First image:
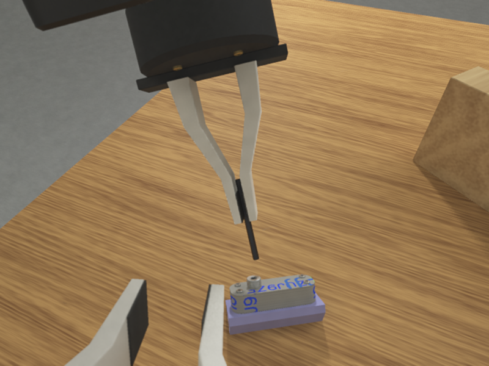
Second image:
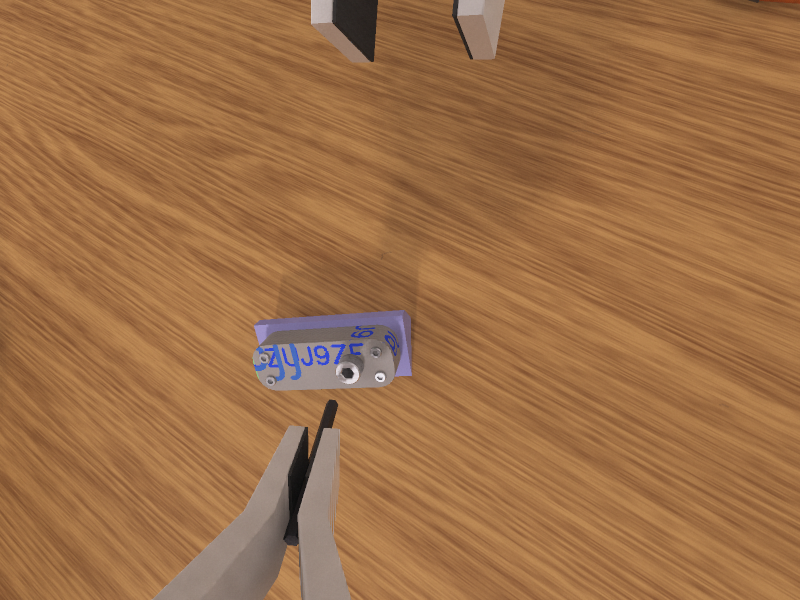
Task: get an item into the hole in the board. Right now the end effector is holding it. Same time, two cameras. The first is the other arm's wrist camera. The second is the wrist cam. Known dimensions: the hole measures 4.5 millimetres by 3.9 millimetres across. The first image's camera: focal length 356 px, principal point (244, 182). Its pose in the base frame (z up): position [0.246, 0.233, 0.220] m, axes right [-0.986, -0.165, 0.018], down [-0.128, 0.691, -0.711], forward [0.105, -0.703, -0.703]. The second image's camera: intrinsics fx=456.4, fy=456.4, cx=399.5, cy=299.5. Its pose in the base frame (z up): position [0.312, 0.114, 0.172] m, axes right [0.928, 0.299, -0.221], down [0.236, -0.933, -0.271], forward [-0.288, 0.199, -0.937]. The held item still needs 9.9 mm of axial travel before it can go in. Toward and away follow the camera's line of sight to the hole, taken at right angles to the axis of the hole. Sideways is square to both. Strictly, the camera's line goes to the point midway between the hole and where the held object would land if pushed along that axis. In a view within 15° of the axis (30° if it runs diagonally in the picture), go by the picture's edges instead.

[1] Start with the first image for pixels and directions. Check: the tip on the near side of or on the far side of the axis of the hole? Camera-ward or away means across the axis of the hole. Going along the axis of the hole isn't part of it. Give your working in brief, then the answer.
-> The first image: tip at (256, 259), hole at (253, 277)
The second image: tip at (332, 403), hole at (347, 373)
Let g be the gap along the axis, d the offset away from the first image's camera, and s the offset to the right in the first image
s ≈ 2.6 mm
In the first image it looks 11.3 mm out along the axis: 0.93 g + 0.37 d = 11.3
In the second image it looks 10.9 mm out along the axis: 0.58 g + 0.73 d + 0.36 s = 10.9
Solving: g = 9.8 mm, d = 5.8 mm
=> far side

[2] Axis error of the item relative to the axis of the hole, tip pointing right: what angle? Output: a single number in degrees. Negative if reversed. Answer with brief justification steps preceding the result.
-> Tip at (256, 259)
50 mm back along its center line: (239, 183)
If it were straight, that would be at (249, 181)
The difference has a component of 10.8 px left
At about 1.62 px/mm, that's 10.8 / 1.62 = 6.7 mm
Its tail end leans asin(6.7 / 50) = 8° that way, so its tip points right
=> +8

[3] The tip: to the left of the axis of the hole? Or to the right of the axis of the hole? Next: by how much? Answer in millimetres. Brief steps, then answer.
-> Tip at (256, 259), hole at (253, 277)
Gap along the axis ≈ 9.9 mm
Pushed straight in, it lands at (257, 274)
Its miss has a component of 4.2 px right
Scale that way ≈ 1.58 px/mm
Offset = 4.2 / 1.58 = 2.7 mm
=> 2.7 mm right

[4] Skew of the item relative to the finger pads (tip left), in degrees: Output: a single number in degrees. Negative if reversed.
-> 0

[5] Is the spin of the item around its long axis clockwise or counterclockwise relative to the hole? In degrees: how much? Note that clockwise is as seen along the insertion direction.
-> 12° clockwise
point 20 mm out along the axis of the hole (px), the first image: (251, 246)
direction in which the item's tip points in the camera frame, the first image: [0.22, 0.97, 0.14]
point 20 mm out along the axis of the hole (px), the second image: (329, 408)
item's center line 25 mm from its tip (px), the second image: (317, 455)
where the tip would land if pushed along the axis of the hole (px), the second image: (340, 387)
